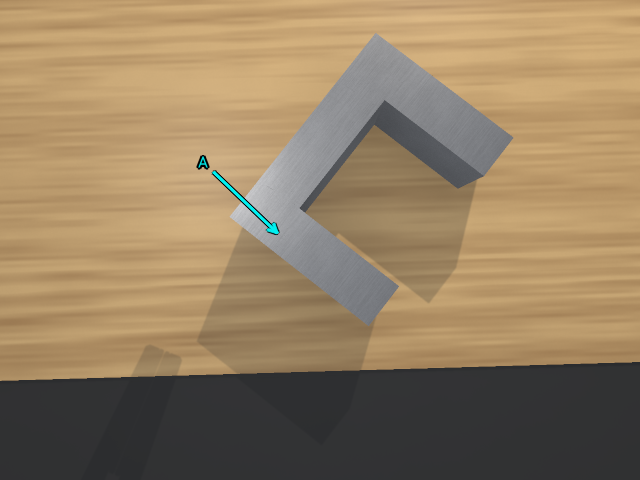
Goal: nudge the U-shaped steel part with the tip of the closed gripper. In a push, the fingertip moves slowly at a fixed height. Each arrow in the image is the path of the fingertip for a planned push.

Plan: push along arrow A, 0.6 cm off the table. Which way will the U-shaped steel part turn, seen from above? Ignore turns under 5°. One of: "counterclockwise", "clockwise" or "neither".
counterclockwise
